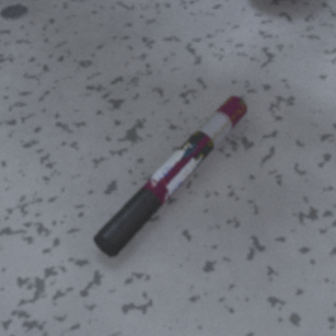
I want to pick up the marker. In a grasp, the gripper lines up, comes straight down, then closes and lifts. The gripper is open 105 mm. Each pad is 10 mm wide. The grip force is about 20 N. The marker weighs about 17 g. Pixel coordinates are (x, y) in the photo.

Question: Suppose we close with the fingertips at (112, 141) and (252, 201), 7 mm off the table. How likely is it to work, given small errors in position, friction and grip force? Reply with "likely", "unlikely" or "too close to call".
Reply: likely
